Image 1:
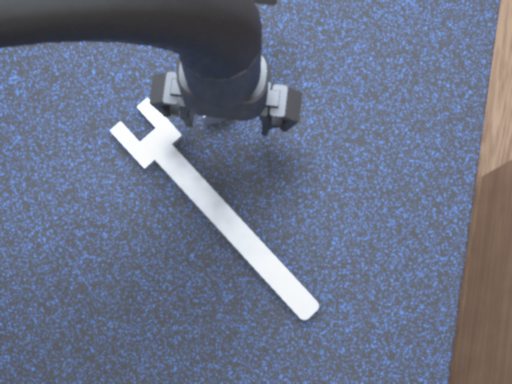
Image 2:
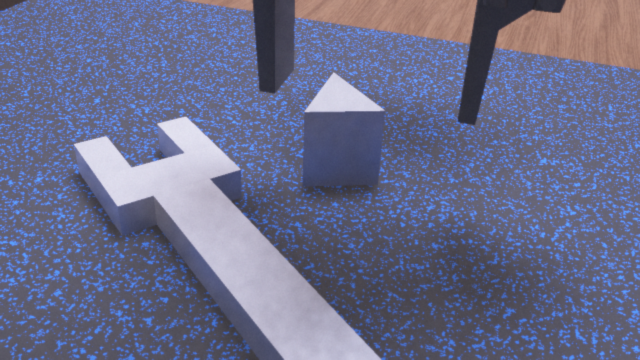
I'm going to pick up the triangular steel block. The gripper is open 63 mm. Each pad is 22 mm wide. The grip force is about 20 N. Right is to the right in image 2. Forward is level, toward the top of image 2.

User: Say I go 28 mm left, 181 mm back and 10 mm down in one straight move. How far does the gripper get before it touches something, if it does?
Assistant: All the way
